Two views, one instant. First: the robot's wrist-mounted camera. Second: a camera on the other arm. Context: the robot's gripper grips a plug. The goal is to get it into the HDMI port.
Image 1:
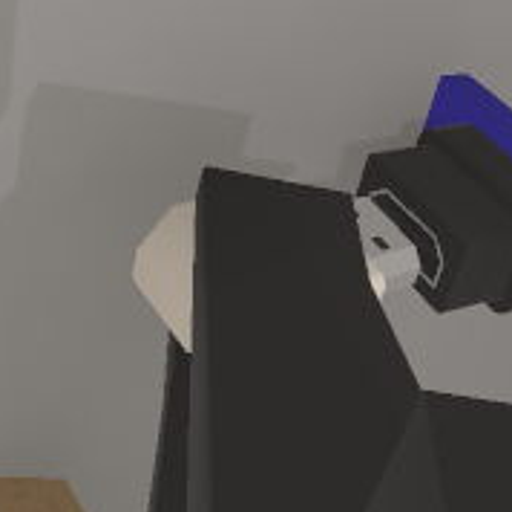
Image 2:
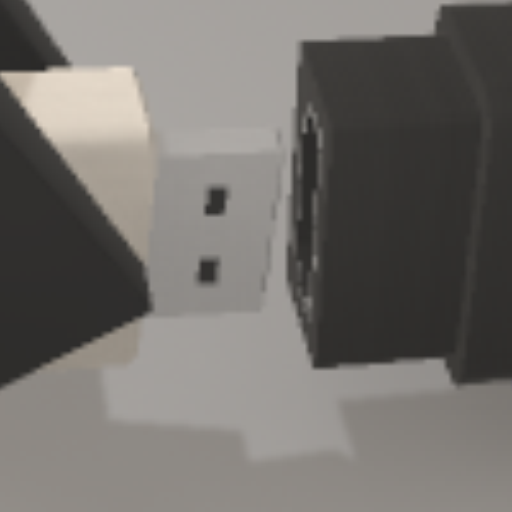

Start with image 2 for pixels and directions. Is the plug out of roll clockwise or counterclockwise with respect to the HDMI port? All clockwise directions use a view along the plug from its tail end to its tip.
Clockwise
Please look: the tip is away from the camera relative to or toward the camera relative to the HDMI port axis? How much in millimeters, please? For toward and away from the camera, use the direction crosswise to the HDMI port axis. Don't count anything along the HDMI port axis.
Away, 0.2 mm
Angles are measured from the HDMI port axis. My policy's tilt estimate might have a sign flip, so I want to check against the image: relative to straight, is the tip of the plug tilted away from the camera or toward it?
The tip is tilted away from the camera.
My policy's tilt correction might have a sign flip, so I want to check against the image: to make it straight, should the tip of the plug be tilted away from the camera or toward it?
The tip should be tilted toward the camera.
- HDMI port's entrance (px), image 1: (404, 231)
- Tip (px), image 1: (386, 233)
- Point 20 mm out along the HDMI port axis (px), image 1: (272, 258)
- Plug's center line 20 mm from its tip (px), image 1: (255, 271)
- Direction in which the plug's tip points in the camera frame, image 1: [0.81, -0.23, 0.54]
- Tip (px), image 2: (267, 212)
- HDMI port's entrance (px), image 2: (307, 207)
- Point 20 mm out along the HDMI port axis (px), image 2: (14, 230)
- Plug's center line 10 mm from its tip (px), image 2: (122, 220)
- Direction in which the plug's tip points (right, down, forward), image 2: [0.94, -0.08, 0.32]
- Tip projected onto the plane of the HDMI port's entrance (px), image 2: (306, 209)
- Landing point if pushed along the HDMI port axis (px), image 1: (403, 230)
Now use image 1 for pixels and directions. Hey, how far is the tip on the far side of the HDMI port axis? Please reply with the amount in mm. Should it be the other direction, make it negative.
0.1
